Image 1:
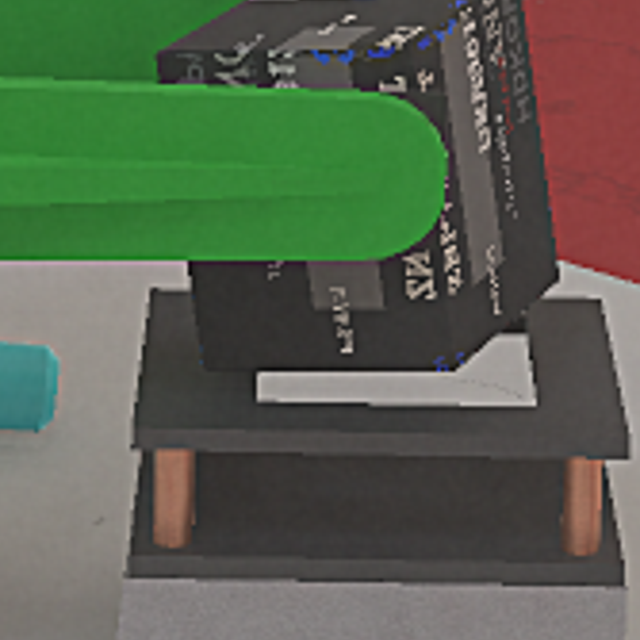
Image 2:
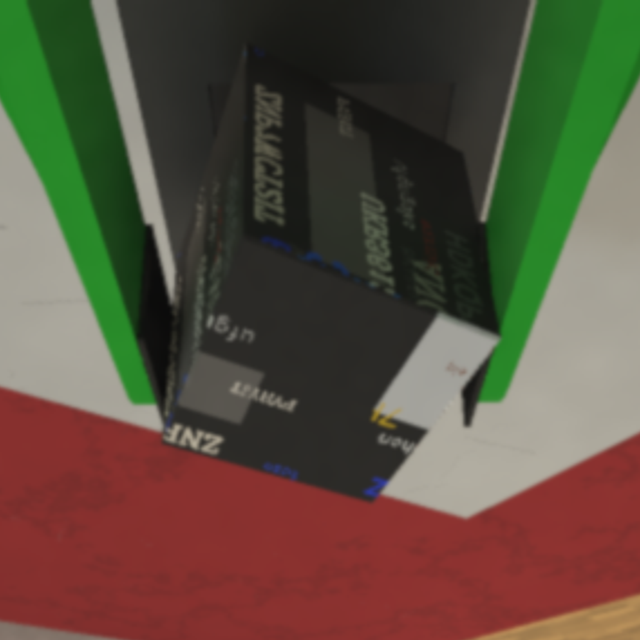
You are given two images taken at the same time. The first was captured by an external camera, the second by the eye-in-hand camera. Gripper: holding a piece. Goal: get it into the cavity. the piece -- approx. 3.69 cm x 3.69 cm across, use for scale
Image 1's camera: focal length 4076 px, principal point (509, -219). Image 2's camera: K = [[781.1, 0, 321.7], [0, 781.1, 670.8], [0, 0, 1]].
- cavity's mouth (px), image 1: (396, 356)
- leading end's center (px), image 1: (385, 326)
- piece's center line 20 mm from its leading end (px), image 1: (364, 184)
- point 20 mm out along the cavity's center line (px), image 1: (401, 216)
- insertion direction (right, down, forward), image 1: [-0.04, 0.98, 0.19]
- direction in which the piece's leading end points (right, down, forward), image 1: [0.13, 0.98, 0.17]
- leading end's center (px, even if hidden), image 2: (311, 209)
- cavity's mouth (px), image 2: (329, 193)
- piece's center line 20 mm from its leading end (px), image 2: (315, 286)
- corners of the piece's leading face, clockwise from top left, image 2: (247, 45), (459, 151), (357, 327), (179, 260)
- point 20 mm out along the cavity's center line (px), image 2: (331, 285)
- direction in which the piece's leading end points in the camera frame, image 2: [-0.04, -0.89, 0.46]
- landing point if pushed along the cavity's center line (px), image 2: (311, 184)
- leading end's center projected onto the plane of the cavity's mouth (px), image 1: (383, 364)

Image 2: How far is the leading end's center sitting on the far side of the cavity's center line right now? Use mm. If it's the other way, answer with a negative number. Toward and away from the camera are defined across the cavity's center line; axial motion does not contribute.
-2

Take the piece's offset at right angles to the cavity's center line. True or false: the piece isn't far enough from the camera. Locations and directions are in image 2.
True

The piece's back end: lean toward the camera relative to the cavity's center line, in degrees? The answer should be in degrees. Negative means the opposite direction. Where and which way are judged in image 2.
9.7

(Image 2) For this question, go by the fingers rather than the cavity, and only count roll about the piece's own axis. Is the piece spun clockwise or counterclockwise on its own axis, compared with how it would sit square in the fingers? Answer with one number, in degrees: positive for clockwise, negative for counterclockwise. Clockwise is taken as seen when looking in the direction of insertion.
24.7

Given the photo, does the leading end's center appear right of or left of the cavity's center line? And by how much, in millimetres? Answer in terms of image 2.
3 mm left

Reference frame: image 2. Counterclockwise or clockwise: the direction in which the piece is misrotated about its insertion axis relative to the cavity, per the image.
clockwise

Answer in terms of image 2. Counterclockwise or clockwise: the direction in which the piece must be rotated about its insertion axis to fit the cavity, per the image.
counterclockwise

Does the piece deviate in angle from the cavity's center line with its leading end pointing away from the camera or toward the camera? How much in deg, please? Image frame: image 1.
1.1° toward

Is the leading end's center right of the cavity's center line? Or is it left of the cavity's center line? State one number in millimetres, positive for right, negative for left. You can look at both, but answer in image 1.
-2

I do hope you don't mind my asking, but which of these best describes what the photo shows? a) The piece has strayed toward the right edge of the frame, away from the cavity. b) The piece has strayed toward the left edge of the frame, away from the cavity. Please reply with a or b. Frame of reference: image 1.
b
